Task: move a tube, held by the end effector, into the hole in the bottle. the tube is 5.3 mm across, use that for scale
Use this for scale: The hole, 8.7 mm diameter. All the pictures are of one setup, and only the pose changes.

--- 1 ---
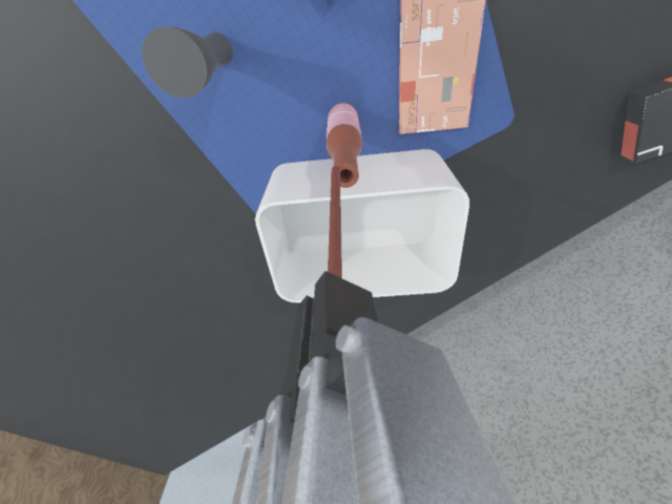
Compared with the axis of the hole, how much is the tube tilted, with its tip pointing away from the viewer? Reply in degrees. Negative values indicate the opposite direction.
0
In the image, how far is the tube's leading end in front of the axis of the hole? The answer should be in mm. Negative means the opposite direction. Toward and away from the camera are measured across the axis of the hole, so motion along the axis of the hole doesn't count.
4
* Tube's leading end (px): [335, 170]
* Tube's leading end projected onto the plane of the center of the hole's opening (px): [335, 169]
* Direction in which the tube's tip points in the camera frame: [0.00, -0.60, 0.80]
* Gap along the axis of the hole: 0 mm

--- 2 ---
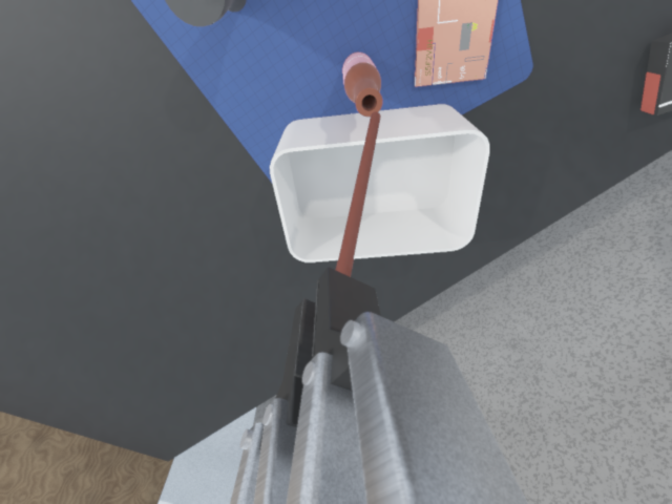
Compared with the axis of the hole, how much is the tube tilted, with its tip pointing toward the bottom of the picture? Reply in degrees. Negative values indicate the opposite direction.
-16
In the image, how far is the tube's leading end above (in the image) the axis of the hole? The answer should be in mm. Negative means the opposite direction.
-1
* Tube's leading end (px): [375, 116]
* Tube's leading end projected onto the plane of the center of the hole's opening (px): [371, 104]
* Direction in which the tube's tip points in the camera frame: [0.19, -0.79, 0.58]
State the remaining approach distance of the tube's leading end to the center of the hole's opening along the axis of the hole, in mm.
Unclear when looking along the axis: roughly 22 to 43 mm. A look from the side would settle it.

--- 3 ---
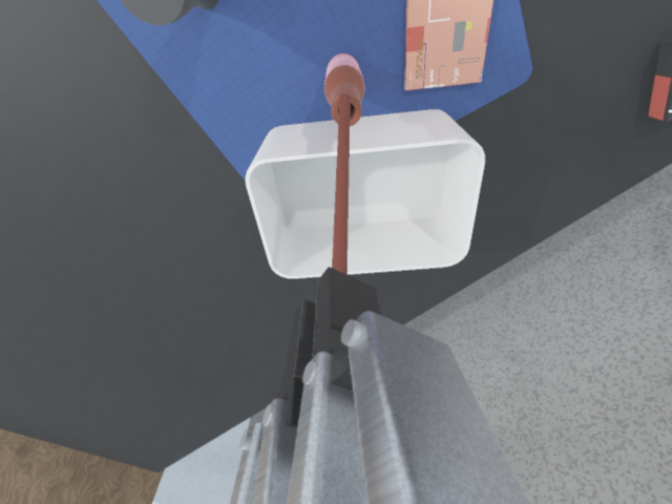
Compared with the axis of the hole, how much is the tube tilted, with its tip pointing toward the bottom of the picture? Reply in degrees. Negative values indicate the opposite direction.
-21
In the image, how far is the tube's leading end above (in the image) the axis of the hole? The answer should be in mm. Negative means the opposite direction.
6
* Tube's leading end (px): [344, 98]
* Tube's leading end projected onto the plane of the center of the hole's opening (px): [344, 97]
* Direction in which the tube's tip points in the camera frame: [0.03, -0.85, 0.52]
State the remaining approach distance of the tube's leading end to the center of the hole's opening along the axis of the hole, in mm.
Unclear when looking along the axis: roughly 0 to 16 mm. A look from the side would settle it.

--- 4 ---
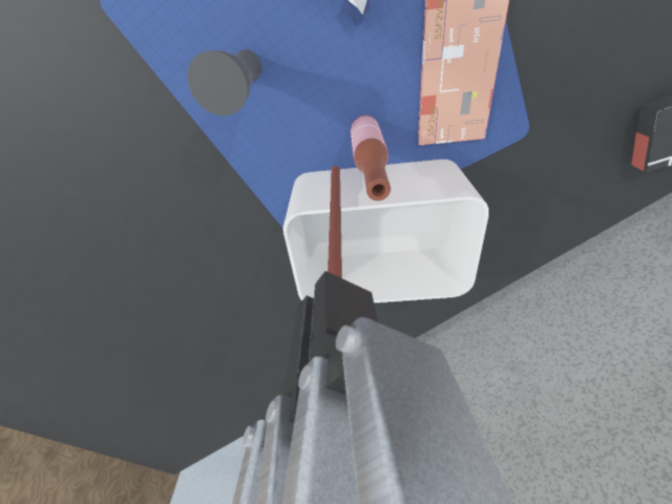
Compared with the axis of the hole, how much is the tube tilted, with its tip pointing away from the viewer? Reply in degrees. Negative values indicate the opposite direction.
0
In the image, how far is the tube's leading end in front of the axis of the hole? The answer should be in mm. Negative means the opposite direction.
20
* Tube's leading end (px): [335, 170]
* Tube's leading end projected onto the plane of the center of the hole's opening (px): [335, 166]
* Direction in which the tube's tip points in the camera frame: [0.00, -0.60, 0.80]
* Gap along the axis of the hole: 6 mm

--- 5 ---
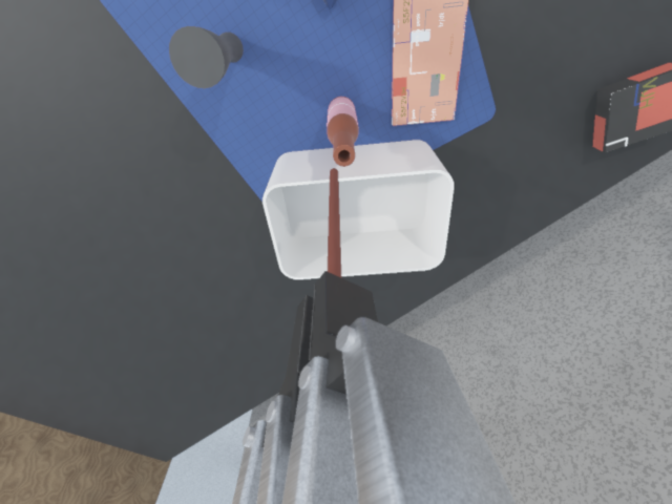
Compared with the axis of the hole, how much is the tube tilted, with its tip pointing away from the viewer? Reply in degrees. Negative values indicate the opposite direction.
0
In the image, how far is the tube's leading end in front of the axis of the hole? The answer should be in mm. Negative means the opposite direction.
4
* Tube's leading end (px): [334, 172]
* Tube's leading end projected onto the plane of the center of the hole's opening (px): [334, 150]
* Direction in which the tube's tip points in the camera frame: [-0.01, -0.59, 0.80]
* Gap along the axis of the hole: 37 mm

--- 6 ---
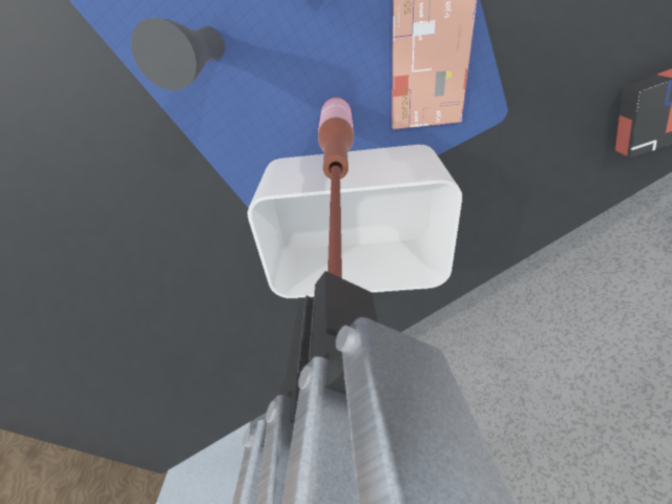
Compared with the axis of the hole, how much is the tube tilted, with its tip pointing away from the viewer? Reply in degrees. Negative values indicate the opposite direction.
0
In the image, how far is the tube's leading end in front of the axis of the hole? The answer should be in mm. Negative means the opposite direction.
0
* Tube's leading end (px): [335, 170]
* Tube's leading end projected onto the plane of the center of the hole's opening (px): [335, 168]
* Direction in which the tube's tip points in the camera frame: [0.00, -0.60, 0.80]
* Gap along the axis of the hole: 2 mm
